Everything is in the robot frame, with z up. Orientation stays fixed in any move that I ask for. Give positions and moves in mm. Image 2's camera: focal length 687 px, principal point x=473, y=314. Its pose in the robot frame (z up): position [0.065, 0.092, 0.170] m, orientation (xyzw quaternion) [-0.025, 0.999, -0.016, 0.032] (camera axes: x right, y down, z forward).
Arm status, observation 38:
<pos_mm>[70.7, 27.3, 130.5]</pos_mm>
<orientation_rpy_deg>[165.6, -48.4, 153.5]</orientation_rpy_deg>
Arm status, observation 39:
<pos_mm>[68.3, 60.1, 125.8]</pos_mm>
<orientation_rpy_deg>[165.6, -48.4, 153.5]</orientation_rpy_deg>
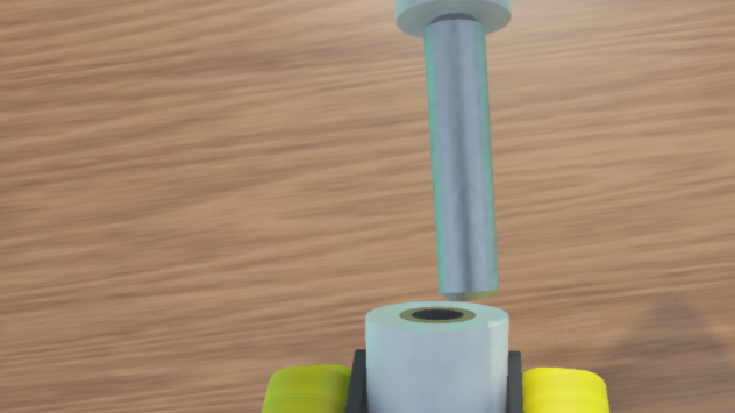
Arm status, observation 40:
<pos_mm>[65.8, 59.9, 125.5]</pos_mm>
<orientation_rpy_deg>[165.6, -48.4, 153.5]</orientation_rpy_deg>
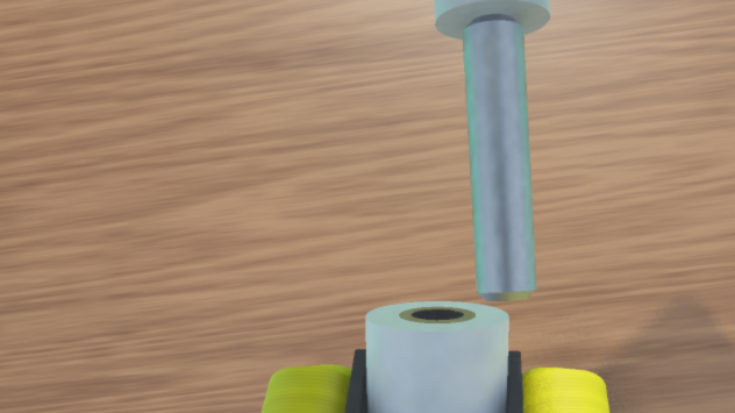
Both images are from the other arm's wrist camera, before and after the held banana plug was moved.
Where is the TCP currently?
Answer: [65.8, 59.9, 125.5]
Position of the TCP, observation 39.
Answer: [68.3, 60.1, 125.8]
